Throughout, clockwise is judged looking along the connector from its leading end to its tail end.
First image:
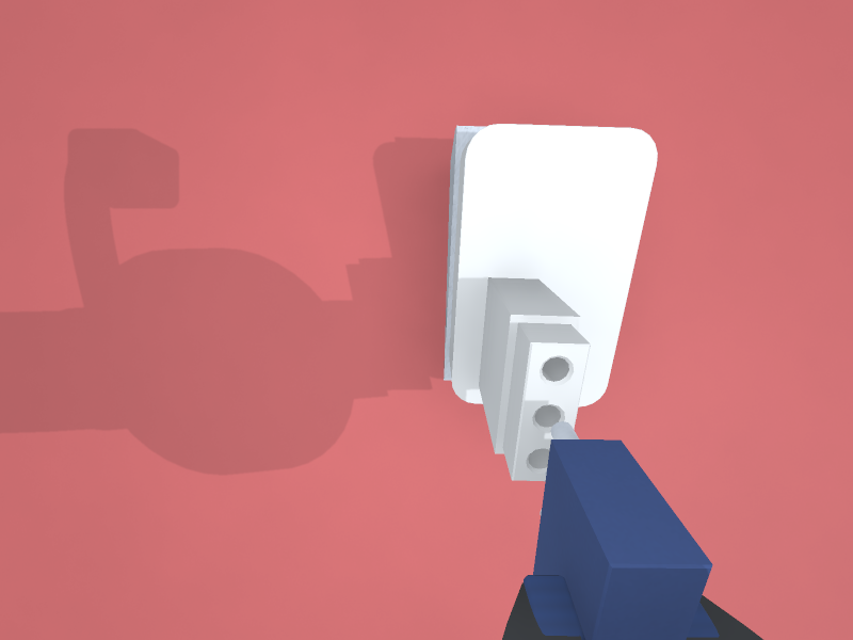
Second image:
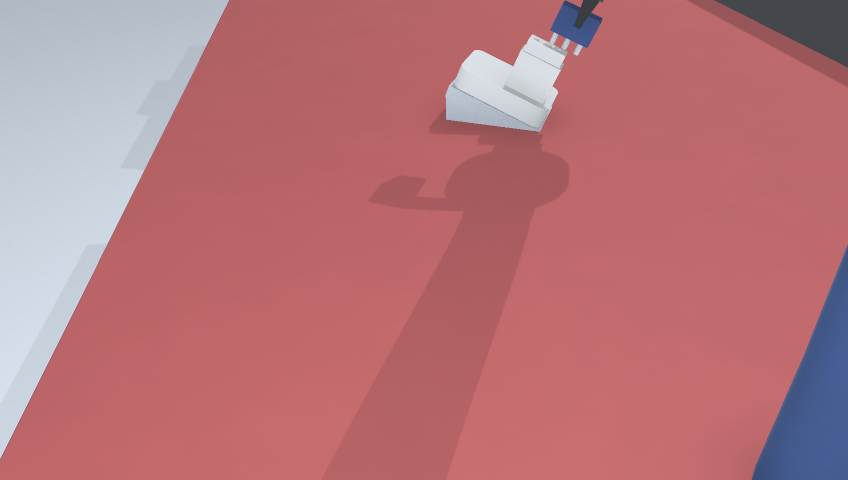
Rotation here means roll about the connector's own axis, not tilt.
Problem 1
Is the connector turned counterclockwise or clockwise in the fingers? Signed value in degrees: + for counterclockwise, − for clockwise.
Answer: 0
